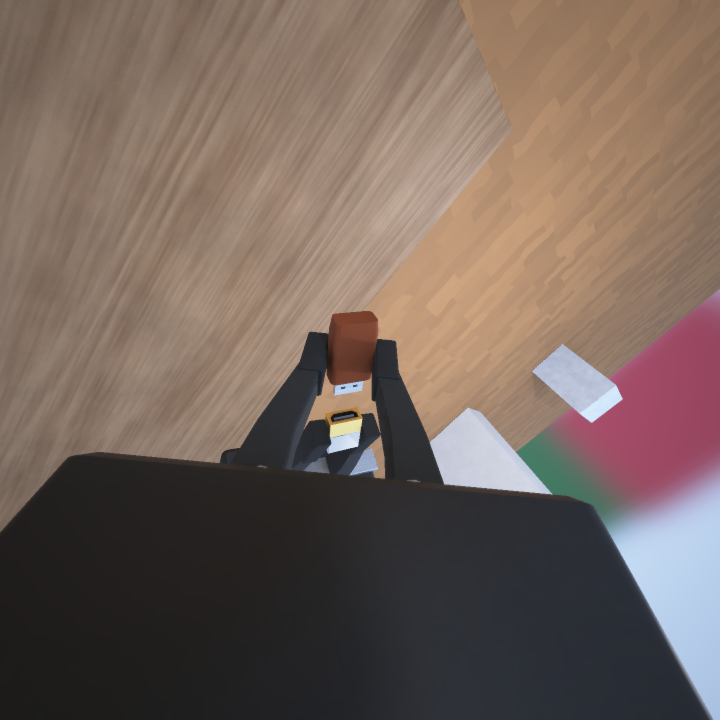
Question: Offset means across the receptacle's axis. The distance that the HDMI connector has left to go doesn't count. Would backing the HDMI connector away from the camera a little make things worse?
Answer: No
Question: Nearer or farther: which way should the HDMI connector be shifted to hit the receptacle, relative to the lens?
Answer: Farther
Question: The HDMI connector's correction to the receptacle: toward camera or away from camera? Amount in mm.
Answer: Away from camera, 2 mm.
